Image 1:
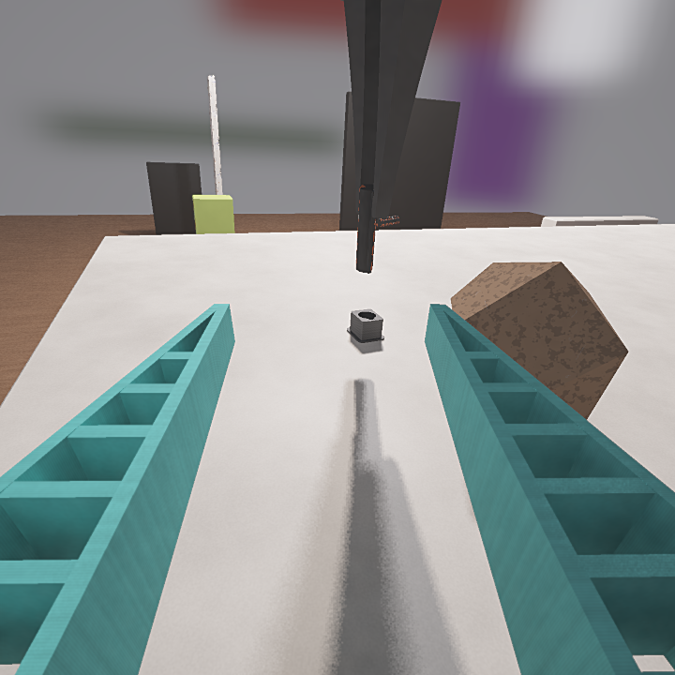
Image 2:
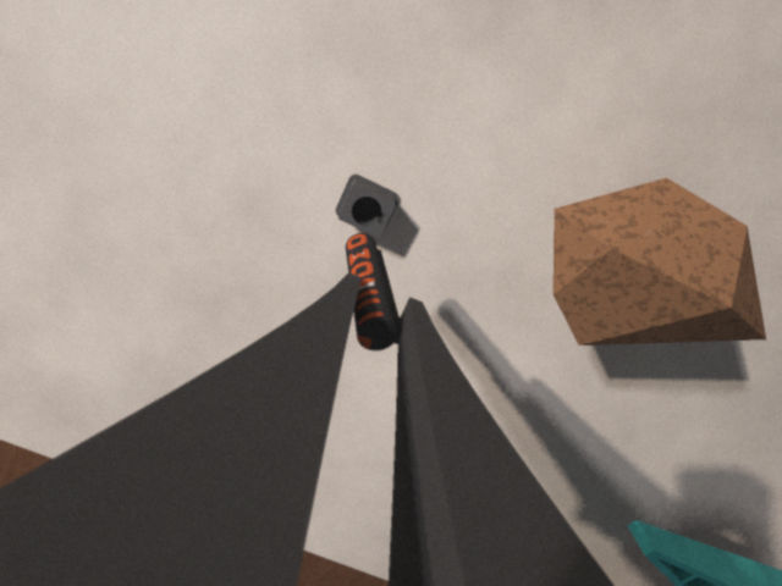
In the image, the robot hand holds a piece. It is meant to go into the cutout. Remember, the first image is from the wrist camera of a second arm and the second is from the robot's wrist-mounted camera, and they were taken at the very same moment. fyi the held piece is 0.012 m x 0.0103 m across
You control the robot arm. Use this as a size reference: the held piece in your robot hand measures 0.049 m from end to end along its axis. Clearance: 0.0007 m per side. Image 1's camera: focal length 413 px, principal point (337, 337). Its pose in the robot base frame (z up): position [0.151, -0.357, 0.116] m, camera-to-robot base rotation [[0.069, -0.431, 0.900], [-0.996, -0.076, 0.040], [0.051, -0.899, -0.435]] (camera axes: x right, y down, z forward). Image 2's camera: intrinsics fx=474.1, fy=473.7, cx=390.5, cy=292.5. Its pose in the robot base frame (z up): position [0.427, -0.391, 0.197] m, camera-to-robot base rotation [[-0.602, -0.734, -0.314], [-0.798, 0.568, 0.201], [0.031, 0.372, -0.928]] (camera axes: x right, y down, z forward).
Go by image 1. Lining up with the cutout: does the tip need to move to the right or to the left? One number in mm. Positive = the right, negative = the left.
+4

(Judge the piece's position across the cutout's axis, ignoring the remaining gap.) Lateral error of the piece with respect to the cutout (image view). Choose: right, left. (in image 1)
Left

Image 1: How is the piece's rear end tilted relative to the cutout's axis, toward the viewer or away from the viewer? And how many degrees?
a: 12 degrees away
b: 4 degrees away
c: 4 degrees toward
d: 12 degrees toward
d

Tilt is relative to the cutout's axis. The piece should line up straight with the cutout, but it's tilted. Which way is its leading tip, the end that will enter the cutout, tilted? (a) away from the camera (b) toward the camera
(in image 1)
a

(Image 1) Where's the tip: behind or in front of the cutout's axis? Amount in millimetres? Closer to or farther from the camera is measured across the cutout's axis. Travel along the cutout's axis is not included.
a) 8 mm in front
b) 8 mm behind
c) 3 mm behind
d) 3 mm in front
d

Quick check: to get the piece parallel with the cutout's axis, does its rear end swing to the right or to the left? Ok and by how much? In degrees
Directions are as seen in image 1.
1 degree right

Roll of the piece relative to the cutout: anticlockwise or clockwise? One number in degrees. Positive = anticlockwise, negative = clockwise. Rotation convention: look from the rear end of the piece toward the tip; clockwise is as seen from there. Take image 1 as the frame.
+3

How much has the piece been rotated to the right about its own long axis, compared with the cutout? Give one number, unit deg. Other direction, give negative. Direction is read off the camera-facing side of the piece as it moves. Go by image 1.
+3

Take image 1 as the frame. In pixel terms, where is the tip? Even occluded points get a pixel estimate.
(364, 268)

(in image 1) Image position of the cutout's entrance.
(366, 315)

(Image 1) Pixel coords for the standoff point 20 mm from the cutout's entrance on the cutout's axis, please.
(369, 285)

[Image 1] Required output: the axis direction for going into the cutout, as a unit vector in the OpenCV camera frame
[-0.05, 0.90, 0.43]

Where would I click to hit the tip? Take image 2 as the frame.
(360, 246)

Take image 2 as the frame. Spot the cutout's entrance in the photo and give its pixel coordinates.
(366, 211)

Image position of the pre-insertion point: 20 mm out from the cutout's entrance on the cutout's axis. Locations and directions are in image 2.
(365, 223)

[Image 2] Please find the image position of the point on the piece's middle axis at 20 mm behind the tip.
(366, 276)

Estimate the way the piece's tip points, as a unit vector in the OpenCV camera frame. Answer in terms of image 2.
[-0.14, -0.52, 0.84]

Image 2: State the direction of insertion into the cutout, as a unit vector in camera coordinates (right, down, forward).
[-0.03, -0.37, 0.93]

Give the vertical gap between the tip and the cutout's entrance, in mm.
31

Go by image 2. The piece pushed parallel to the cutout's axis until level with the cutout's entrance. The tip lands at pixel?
(362, 224)

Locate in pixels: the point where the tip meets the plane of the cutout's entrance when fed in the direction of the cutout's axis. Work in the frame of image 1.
(360, 316)

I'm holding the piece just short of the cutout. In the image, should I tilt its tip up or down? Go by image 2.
Down

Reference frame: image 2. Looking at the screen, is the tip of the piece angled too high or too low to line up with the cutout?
Too high
